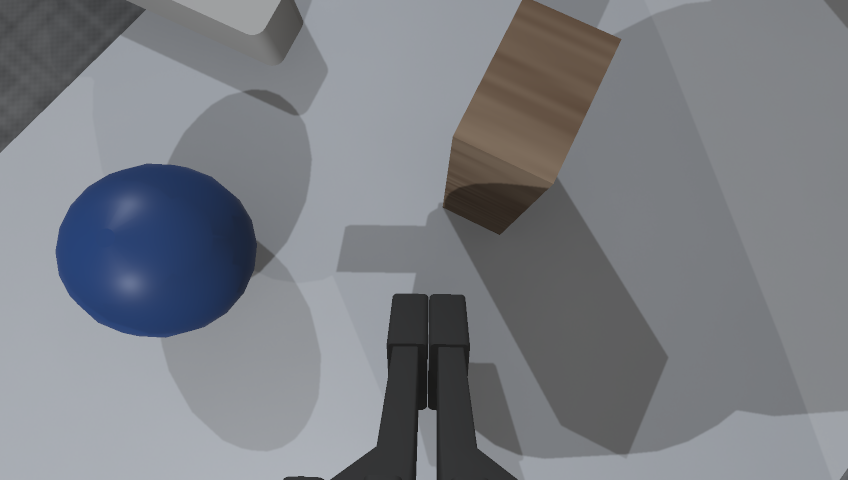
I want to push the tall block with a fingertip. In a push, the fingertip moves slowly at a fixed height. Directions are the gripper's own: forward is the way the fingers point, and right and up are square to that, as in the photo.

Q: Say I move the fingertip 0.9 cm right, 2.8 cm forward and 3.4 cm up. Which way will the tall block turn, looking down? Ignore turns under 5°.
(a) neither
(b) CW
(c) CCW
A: b
